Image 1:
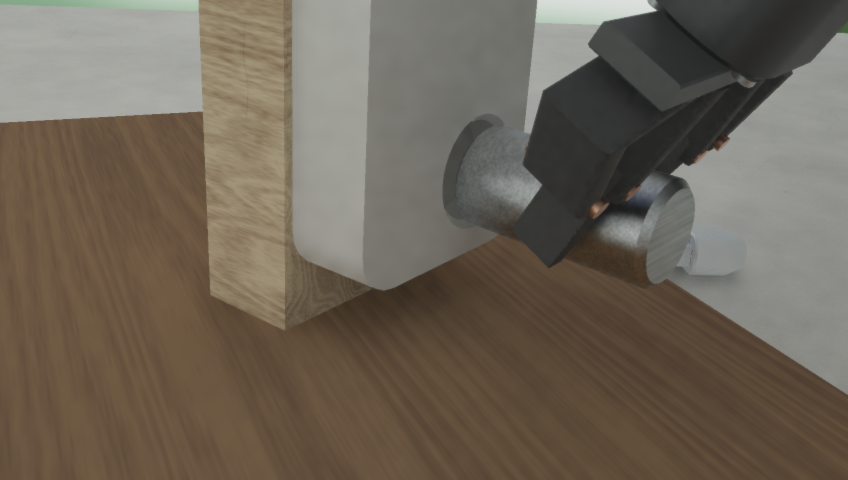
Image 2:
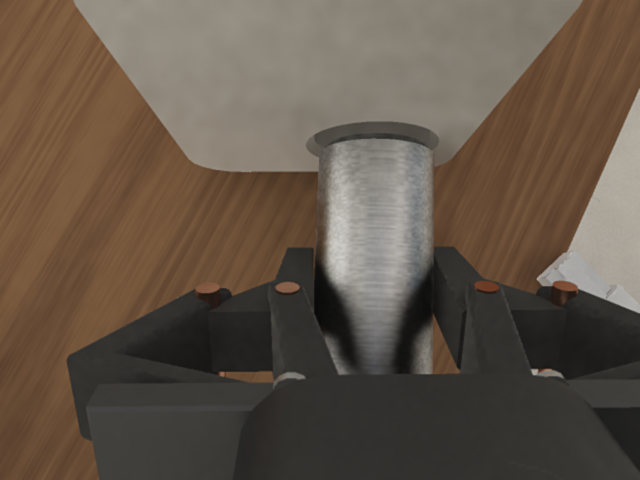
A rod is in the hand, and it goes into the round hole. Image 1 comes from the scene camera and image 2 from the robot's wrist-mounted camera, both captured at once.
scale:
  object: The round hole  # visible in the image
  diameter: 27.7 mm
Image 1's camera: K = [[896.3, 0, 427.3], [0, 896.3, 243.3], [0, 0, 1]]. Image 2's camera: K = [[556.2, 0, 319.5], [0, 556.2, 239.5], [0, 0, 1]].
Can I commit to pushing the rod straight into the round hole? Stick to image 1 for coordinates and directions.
No. Tilt the rod's tail end 2.0° farther from the camera, pivoting on its tip. Move the rod 1.3 mm closer to the camera. Then guide it straight in.
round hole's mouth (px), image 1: (477, 171)
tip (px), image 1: (482, 173)
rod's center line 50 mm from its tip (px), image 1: (650, 229)
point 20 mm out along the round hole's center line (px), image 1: (541, 190)
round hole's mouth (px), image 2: (371, 145)
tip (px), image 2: (376, 148)
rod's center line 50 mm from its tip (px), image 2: (371, 361)
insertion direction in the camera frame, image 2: [-0.01, -0.99, 0.15]
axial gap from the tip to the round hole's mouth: 0.7 mm
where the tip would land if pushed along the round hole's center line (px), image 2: (376, 146)
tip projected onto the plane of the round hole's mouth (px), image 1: (480, 172)
